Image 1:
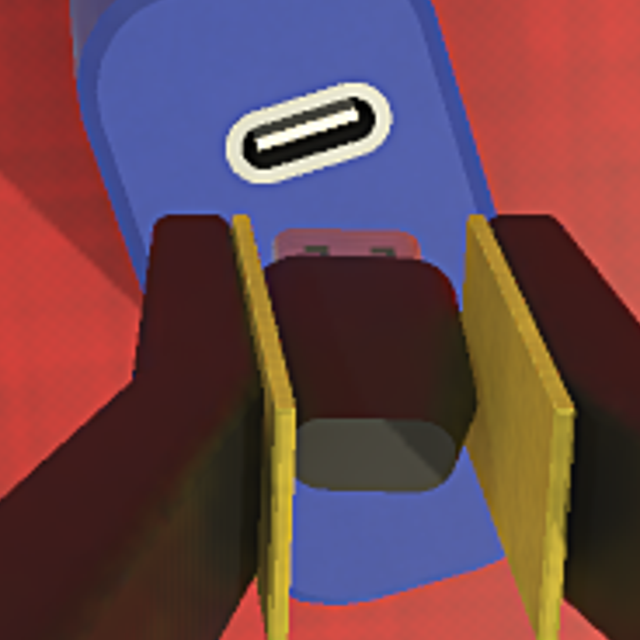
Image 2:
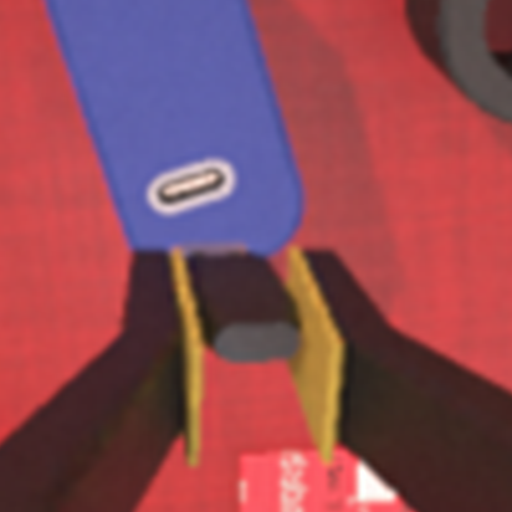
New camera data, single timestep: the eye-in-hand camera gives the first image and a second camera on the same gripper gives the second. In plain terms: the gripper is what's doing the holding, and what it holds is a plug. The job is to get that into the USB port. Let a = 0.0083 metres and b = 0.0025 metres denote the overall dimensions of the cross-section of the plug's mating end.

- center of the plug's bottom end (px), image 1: [345, 248]
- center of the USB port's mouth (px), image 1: [308, 133]
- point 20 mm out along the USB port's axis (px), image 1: [344, 246]
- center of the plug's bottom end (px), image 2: [210, 253]
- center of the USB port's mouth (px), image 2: [191, 186]
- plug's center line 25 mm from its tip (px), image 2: [256, 340]
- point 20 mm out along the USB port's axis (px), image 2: [207, 242]
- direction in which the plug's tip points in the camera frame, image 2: [-0.07, -0.30, 0.95]
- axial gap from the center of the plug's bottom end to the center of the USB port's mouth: 21.7 mm
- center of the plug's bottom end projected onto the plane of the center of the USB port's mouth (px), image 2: [192, 190]
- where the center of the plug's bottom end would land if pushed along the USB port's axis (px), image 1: [305, 124]
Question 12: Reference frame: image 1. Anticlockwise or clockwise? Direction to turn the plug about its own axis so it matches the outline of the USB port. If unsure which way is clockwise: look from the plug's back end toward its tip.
anticlockwise
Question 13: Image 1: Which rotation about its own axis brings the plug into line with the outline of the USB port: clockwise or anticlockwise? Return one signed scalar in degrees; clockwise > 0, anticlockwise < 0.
-19
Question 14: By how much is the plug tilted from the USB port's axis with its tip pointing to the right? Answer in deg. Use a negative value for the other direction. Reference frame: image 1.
4
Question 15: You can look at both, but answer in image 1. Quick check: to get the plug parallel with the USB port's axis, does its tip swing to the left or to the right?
left
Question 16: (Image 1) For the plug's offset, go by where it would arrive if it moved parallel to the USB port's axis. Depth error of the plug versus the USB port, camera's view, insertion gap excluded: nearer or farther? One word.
nearer
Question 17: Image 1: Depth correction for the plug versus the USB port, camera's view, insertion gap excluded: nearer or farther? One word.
farther
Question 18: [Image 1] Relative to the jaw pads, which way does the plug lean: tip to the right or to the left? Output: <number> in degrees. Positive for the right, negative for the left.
4
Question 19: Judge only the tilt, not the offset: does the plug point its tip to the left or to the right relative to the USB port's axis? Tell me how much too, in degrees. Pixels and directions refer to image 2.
left, 4°
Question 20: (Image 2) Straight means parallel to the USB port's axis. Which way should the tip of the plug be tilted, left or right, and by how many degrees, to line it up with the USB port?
Right, 4 degrees
